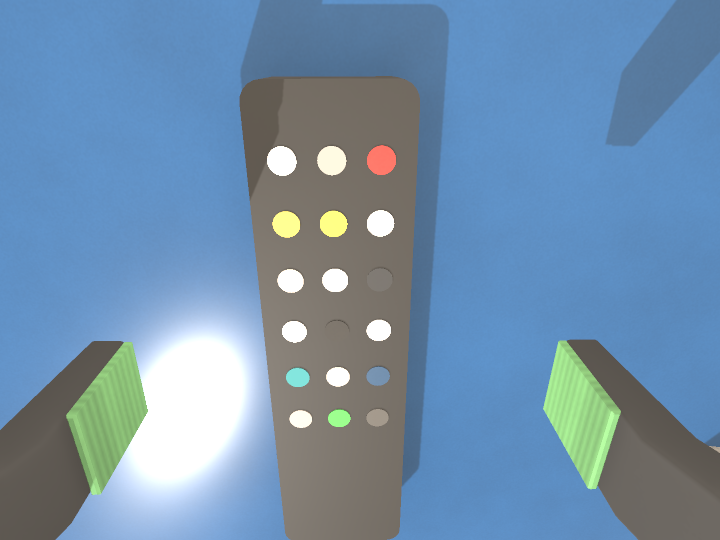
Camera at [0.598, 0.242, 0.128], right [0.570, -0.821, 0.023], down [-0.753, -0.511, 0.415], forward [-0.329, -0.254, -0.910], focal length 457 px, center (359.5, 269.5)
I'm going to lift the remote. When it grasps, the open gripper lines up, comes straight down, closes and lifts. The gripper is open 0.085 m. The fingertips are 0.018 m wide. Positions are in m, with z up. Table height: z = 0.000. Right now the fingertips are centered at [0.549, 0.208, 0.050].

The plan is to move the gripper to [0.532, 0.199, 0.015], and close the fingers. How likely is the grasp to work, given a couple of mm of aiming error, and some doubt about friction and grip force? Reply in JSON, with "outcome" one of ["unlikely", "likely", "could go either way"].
{"outcome": "could go either way"}
